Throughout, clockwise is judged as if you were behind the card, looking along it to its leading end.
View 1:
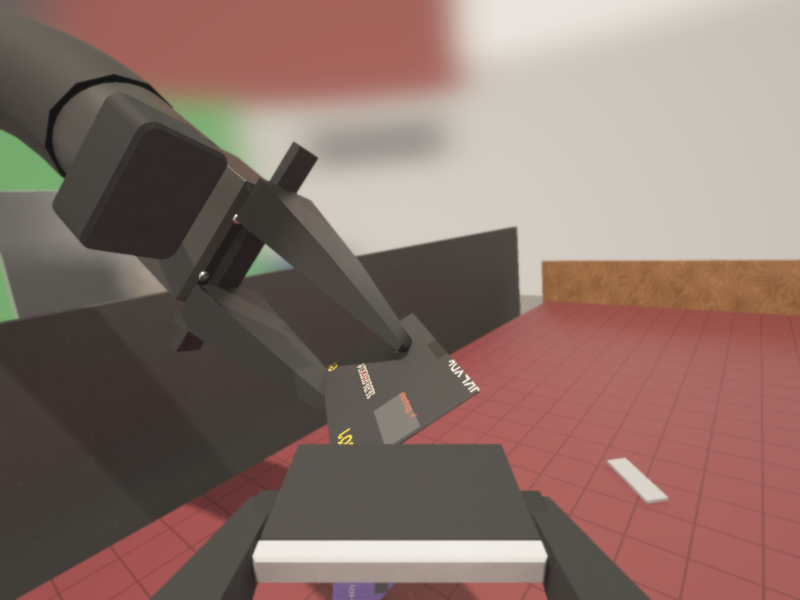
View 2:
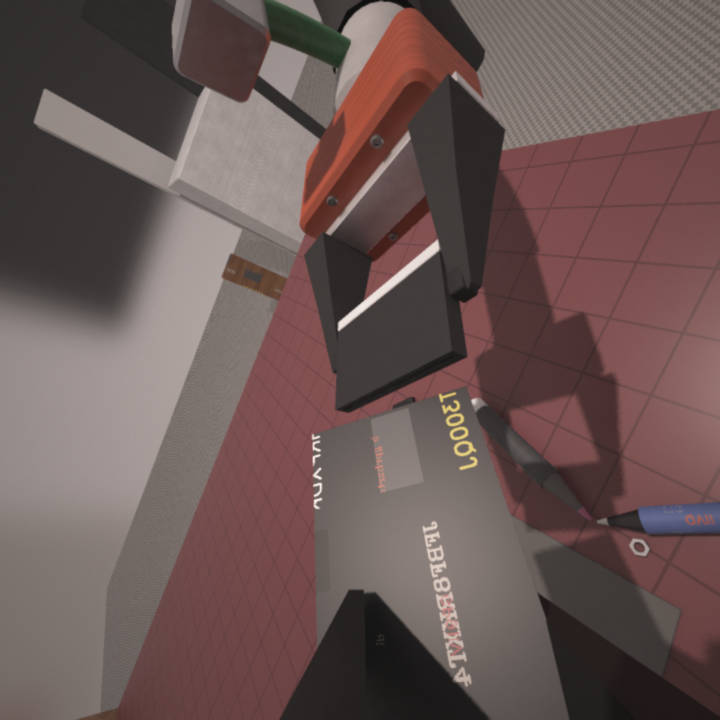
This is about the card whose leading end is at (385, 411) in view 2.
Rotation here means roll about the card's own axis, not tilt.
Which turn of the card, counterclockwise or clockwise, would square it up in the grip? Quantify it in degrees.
25° clockwise
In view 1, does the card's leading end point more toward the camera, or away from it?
toward
